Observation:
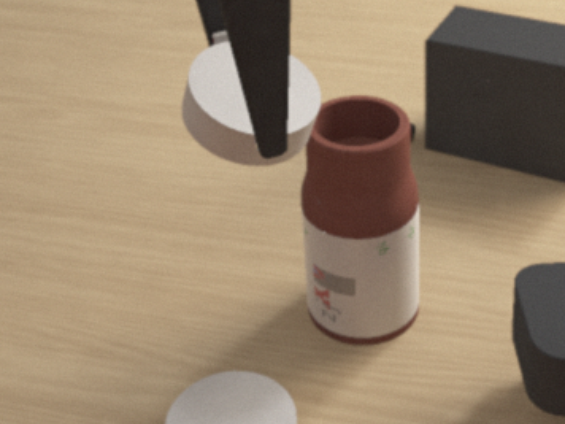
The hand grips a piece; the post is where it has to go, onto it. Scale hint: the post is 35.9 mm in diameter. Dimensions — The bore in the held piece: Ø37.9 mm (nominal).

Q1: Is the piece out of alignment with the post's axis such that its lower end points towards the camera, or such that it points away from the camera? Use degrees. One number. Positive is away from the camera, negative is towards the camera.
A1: +12
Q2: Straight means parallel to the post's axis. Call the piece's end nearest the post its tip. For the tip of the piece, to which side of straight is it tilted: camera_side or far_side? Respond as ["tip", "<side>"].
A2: ["tip", "far_side"]
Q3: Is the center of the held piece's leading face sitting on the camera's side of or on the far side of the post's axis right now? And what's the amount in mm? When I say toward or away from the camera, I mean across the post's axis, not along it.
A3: camera's side, 20 mm
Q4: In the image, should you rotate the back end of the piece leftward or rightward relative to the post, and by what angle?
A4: Leftward, 16°
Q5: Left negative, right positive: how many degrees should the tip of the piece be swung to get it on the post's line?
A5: 16°
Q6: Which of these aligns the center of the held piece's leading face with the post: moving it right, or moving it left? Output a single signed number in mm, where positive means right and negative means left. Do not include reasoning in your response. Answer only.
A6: +36
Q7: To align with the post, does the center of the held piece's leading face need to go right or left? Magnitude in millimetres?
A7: right, 36 mm
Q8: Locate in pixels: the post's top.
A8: [356, 121]
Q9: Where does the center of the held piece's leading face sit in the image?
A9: [246, 117]
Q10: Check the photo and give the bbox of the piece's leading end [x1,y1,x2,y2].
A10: [181, 71, 310, 166]
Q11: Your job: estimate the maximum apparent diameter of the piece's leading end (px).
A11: 131 px
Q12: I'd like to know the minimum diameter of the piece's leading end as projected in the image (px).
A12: 91 px
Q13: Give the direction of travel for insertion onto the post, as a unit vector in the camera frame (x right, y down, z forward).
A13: [0.06, 0.89, 0.46]
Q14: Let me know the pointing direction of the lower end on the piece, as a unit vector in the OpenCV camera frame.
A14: [-0.23, 0.75, 0.62]
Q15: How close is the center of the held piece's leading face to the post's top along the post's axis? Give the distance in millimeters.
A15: 17 mm
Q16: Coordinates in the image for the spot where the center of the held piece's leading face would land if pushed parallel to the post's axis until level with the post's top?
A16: [250, 162]
